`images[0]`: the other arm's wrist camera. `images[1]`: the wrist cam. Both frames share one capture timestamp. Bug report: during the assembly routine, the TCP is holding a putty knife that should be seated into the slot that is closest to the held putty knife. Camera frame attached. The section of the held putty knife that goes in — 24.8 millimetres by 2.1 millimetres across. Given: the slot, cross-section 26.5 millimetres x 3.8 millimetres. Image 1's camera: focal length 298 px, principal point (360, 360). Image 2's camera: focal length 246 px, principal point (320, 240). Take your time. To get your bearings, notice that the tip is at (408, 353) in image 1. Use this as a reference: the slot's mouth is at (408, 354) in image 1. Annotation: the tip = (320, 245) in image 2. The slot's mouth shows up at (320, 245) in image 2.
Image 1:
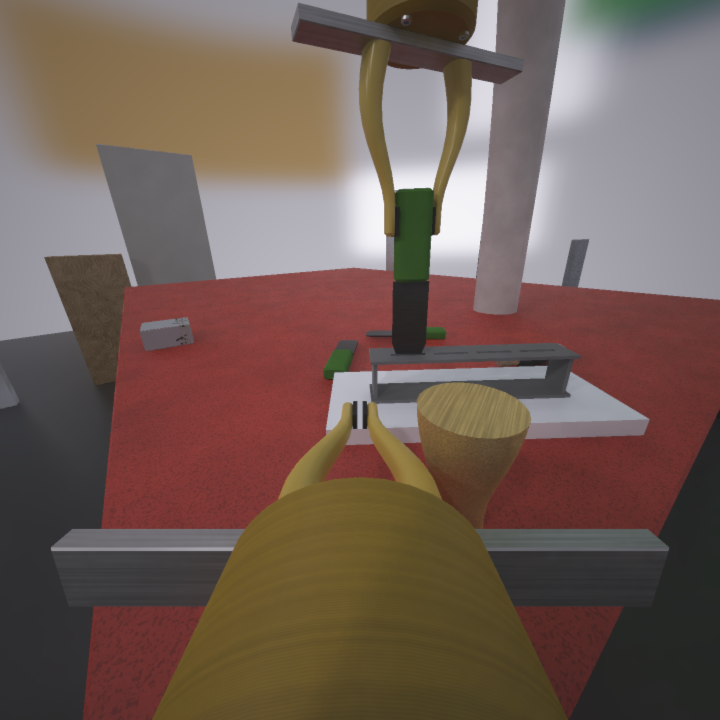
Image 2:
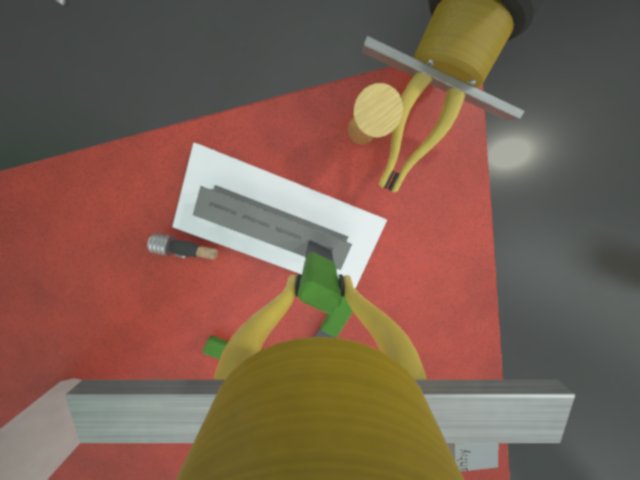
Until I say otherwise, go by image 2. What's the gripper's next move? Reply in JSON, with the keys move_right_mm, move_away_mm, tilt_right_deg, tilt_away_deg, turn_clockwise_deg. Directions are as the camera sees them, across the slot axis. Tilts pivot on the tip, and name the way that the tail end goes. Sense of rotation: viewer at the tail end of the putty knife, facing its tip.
{"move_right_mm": -0.1, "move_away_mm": 0.4, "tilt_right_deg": 0, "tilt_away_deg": 0, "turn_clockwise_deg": -6}
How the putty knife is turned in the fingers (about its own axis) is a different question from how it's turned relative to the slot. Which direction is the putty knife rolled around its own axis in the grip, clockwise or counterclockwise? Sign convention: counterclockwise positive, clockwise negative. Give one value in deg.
-27
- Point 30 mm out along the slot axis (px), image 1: (409, 315)
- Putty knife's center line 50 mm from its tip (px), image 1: (410, 286)
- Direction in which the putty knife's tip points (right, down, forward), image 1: [0.03, 0.93, 0.36]
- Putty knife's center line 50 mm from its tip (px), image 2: (320, 262)
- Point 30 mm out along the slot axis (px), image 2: (320, 254)
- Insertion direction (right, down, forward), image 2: [0.00, -0.25, 0.97]
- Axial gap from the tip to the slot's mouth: 1 mm
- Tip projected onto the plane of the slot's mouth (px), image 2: (320, 244)
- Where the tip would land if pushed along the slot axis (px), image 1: (408, 354)
